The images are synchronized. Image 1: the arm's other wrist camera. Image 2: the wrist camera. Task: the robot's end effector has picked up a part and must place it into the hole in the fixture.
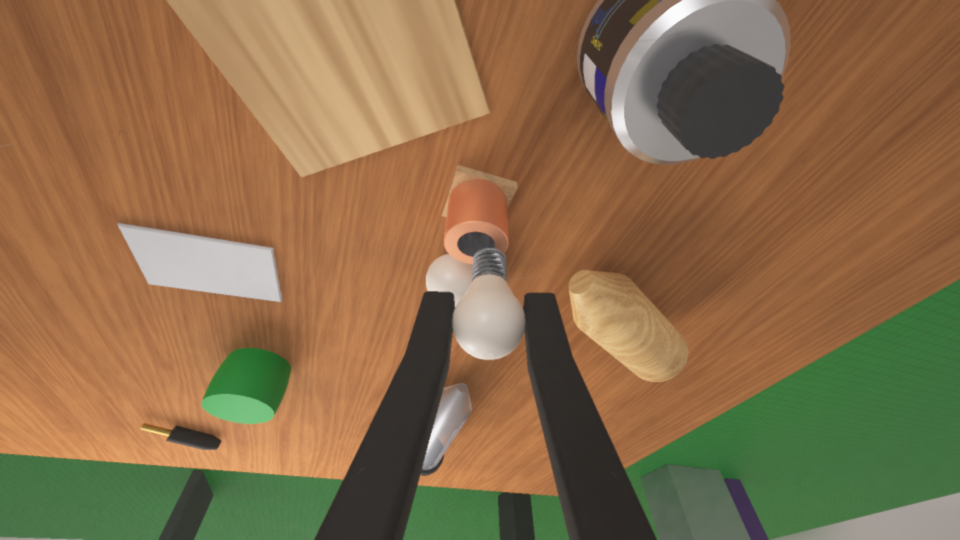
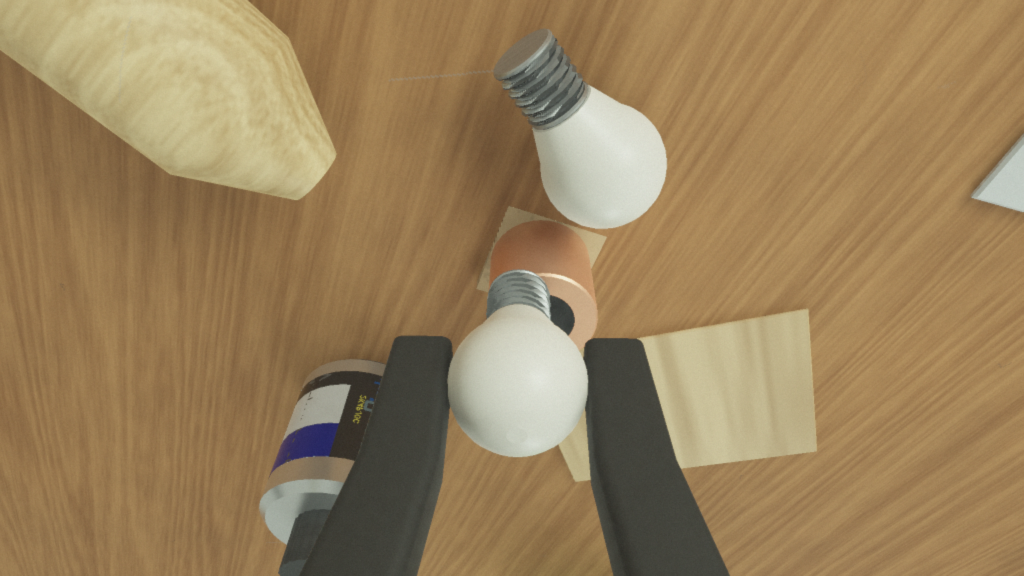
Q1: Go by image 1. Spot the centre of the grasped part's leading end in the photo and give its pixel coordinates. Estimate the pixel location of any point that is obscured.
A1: (489, 258)
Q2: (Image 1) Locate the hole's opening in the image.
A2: (476, 244)
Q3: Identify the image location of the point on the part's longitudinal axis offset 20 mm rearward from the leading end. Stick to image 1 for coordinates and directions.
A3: (489, 305)
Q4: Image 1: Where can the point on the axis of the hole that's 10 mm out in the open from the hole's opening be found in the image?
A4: (475, 268)
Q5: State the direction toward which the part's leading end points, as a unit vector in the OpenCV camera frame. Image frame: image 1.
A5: [0.02, -0.78, 0.63]
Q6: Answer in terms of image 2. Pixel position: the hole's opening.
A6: (542, 321)
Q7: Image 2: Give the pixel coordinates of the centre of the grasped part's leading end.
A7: (518, 293)
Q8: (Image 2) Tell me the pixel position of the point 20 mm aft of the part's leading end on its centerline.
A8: (517, 361)
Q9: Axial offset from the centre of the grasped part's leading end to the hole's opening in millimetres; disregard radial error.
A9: 0.1 mm
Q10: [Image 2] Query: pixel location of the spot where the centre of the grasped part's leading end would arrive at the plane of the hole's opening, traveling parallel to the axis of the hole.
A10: (518, 293)
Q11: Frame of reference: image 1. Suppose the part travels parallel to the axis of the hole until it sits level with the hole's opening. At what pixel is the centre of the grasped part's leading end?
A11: (489, 257)
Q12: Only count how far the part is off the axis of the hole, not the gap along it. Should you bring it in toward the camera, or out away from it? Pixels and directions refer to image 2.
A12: Out away from it
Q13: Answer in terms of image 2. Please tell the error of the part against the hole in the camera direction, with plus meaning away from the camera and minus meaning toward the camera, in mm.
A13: -6.8 mm
